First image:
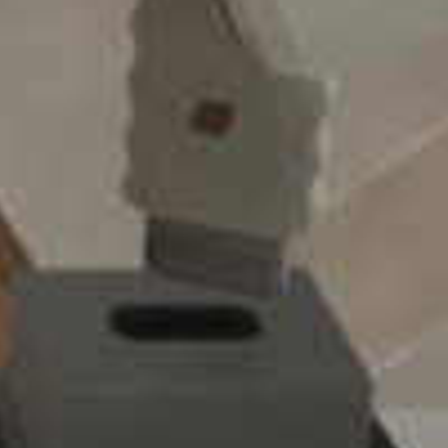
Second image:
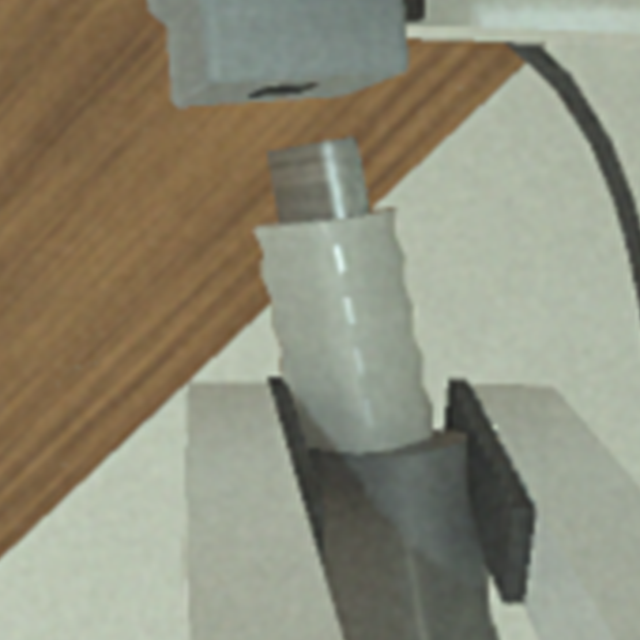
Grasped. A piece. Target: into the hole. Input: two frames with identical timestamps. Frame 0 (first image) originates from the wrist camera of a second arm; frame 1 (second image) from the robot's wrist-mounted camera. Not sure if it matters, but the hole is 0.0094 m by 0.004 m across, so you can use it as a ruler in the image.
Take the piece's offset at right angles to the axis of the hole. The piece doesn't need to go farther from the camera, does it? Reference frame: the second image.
Yes, it does.
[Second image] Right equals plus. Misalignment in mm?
1.9 mm
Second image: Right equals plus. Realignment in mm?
-1.9 mm
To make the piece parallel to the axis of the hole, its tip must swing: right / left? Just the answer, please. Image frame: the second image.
right
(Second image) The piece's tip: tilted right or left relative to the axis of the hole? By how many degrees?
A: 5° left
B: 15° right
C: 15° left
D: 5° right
A
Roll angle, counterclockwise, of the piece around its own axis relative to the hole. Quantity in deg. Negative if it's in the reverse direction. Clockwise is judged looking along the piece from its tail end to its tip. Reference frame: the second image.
-25
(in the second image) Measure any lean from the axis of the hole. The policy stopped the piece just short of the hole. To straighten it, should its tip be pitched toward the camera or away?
Its tip should be pitched away from the camera.
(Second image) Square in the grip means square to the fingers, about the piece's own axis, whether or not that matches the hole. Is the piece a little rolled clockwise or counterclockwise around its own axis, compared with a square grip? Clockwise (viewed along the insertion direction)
clockwise
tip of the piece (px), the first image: (213,272)
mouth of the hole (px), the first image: (184,322)
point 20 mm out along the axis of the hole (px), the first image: (207,45)
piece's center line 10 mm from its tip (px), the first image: (225,140)
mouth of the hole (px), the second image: (282,90)
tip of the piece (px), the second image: (310,144)
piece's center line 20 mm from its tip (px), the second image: (354,385)
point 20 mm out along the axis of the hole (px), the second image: (303,331)
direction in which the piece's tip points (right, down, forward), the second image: [-0.17, -0.98, 0.07]
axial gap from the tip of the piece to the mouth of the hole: 4.7 mm
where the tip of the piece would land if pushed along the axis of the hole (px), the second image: (305,87)
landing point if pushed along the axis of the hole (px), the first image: (207,335)
